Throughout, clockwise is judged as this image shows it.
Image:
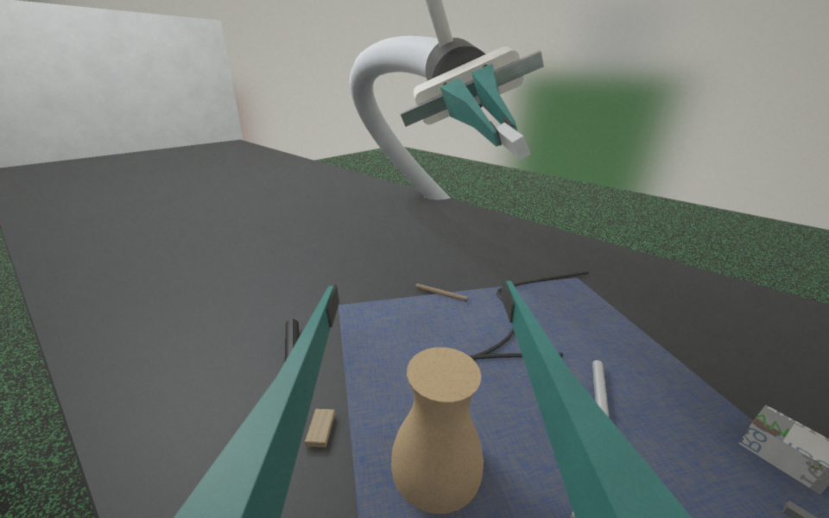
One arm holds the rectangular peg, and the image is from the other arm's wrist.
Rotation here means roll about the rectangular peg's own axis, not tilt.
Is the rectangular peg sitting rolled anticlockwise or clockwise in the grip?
Anticlockwise
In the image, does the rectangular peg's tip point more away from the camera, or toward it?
Toward
